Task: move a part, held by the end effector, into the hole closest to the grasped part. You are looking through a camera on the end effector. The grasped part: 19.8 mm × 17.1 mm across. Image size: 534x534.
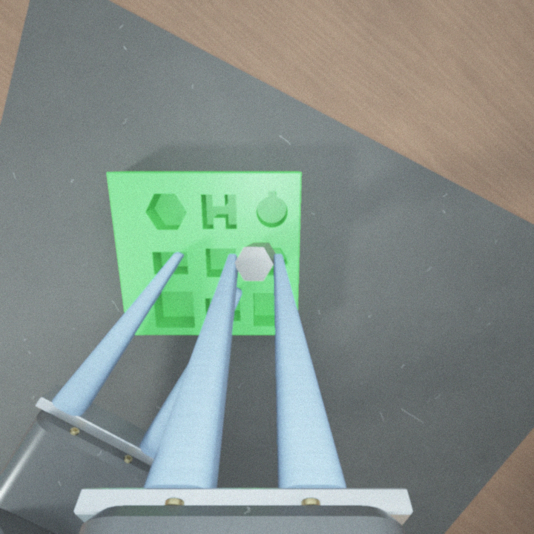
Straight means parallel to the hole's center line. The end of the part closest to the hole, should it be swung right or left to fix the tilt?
It should be swung left.
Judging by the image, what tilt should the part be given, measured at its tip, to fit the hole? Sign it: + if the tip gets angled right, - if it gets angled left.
-5°
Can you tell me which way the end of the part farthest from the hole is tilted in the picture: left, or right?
Left
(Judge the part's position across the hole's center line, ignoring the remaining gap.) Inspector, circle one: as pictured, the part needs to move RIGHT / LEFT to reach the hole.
Right
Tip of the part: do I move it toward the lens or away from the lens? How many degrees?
Toward the lens, 9°
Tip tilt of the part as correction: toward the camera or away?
As correction, the tip should be tilted 9° toward the camera.
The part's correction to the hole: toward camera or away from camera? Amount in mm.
Away from camera, 6.1 mm.
